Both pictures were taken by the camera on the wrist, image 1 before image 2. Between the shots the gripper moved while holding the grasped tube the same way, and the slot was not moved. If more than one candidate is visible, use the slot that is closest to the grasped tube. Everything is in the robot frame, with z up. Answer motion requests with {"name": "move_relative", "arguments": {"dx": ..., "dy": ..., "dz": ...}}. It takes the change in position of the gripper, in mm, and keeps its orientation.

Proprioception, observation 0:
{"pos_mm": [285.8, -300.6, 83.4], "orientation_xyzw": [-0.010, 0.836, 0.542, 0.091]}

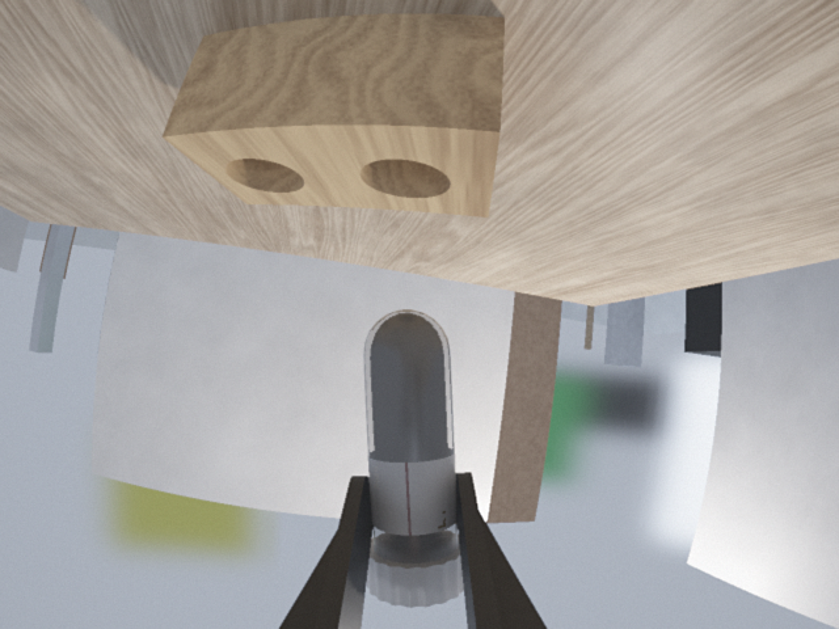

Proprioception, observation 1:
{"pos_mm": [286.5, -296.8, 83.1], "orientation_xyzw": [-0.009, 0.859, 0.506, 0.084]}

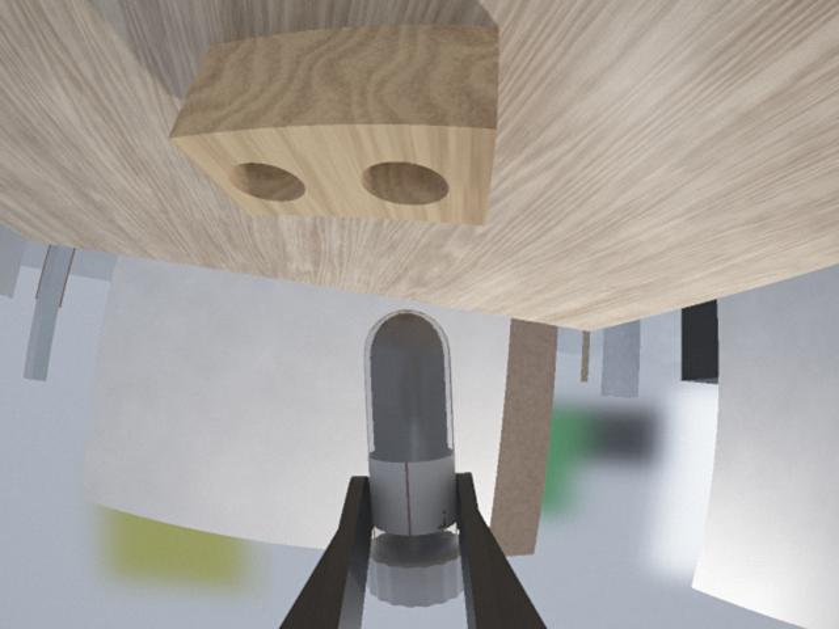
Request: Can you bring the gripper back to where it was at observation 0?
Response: {"name": "move_relative", "arguments": {"dx": -0.7, "dy": -3.8, "dz": 0.3}}

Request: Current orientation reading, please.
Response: [-0.009, 0.859, 0.506, 0.084]
